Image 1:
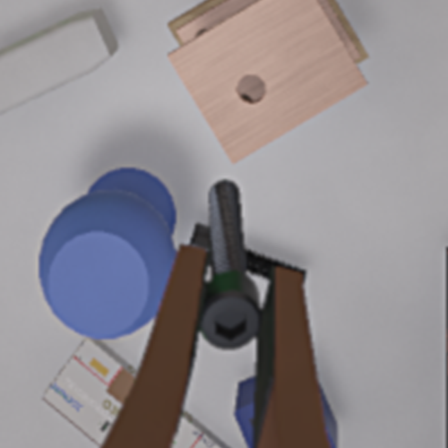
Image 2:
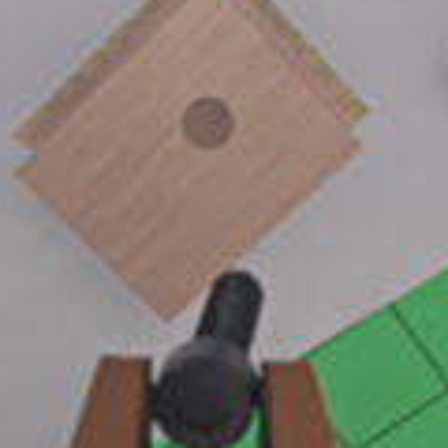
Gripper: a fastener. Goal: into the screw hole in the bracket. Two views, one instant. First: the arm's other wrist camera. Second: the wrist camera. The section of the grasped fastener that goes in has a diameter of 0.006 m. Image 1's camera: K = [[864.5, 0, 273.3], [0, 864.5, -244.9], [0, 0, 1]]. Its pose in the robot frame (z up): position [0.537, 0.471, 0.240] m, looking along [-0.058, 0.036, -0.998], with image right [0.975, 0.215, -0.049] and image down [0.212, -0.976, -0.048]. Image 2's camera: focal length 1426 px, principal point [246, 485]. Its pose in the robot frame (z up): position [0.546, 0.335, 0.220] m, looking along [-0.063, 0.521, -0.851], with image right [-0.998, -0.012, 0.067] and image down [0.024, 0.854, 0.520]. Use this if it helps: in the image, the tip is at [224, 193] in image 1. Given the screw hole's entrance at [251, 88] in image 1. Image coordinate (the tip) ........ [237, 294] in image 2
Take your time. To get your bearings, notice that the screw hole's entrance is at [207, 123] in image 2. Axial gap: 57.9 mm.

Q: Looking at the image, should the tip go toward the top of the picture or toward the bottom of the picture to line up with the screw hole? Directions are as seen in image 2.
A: Up

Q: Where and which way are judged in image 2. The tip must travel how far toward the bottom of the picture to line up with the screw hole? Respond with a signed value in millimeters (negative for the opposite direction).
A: -4

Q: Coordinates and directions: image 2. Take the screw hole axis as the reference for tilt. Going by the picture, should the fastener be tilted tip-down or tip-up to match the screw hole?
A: tip-up

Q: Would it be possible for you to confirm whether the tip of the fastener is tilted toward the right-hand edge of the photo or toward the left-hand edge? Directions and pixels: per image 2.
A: It is tilted toward the right-hand edge.

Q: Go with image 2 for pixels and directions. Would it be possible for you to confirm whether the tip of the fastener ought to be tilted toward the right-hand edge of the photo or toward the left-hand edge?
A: It ought to be tilted toward the left-hand edge.
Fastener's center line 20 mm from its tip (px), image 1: [228, 268]
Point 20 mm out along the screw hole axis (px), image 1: [248, 124]
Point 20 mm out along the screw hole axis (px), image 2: [206, 162]
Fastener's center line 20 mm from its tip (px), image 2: [216, 359]
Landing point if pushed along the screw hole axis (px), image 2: [233, 148]
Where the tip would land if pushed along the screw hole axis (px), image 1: [240, 71]

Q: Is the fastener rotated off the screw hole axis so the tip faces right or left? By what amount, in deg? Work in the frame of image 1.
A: 6 deg left

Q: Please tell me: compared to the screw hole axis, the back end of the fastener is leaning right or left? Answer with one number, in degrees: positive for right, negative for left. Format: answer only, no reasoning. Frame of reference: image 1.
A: 6
